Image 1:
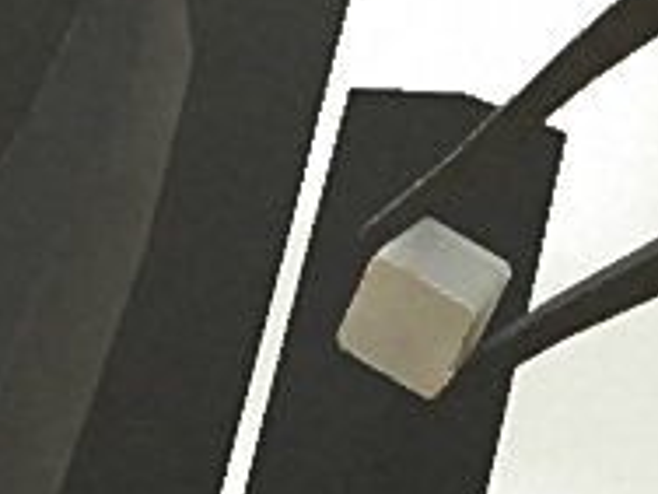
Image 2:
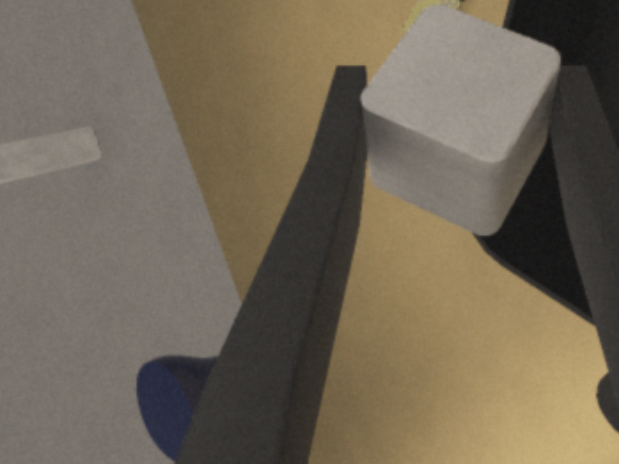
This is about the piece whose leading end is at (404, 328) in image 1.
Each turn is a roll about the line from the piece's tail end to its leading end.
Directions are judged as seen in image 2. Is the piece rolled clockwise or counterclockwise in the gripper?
clockwise
